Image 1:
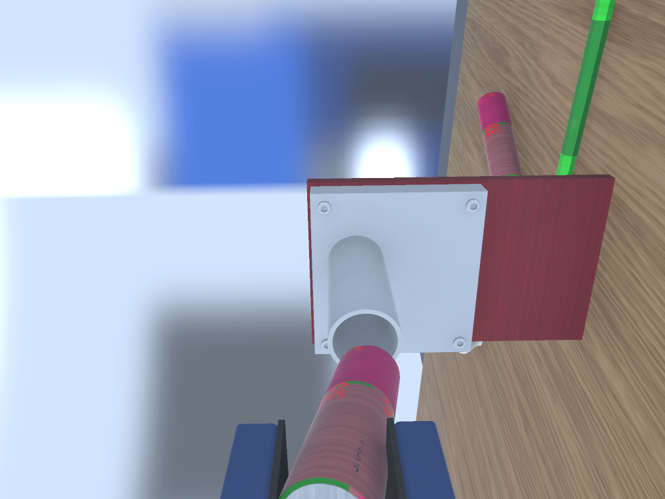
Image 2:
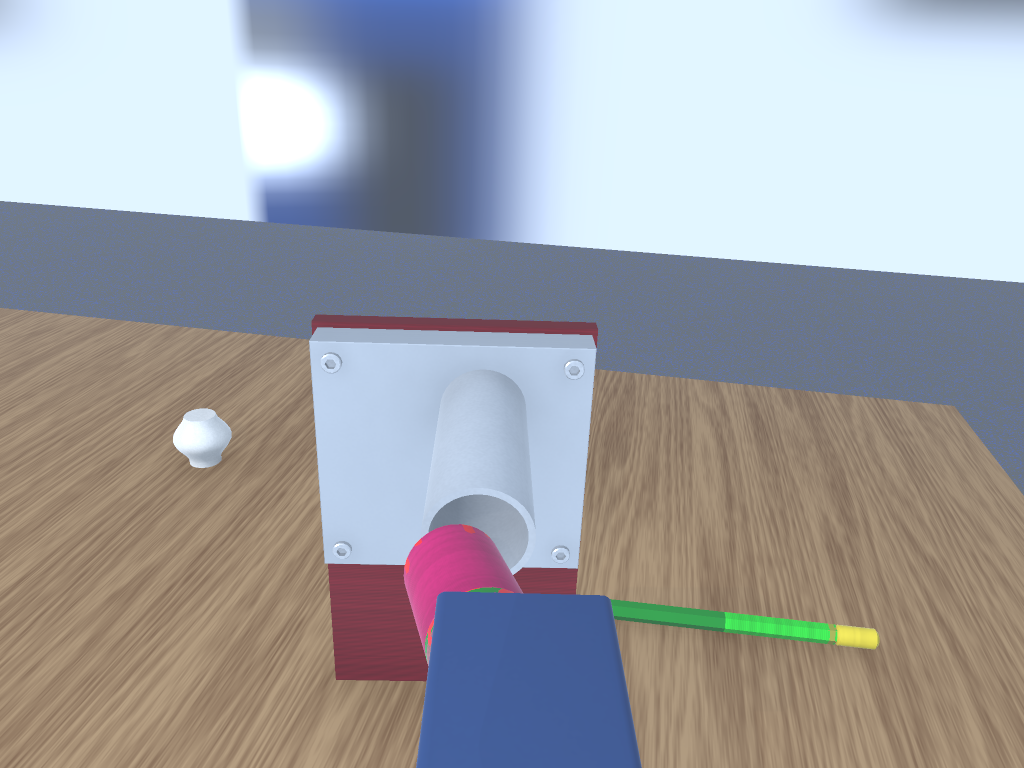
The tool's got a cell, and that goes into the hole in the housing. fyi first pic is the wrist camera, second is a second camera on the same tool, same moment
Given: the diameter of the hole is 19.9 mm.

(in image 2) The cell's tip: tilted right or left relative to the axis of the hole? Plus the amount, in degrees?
left, 13.2 degrees
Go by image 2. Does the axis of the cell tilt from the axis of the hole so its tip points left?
yes
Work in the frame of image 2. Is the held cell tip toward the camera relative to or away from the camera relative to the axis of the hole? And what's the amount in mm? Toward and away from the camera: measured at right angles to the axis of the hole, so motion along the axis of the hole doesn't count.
away, 0.4 mm
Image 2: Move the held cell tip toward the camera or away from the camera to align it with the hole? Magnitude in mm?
toward, 0.4 mm
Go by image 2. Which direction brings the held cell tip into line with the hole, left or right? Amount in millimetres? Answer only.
right, 4.6 mm
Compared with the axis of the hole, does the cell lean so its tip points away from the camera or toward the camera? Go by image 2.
away
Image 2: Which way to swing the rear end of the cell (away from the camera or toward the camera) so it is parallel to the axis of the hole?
away
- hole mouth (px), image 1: (365, 342)
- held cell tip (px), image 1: (368, 374)
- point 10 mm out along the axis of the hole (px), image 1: (367, 361)
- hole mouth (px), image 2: (478, 537)
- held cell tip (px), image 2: (452, 569)
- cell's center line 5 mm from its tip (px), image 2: (457, 581)
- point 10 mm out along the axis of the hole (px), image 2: (477, 568)
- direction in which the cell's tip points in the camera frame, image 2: [-0.26, -0.22, 0.94]
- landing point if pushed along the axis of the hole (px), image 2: (455, 538)
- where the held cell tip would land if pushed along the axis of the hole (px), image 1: (365, 355)
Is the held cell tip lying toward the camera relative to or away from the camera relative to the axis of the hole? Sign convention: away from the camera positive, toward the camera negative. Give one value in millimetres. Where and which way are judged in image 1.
4.6
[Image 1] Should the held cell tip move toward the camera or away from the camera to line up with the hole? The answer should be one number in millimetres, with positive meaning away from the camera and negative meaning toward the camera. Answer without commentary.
-4.6
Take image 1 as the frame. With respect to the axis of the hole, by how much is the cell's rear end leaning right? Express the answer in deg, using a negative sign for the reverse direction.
-8.9
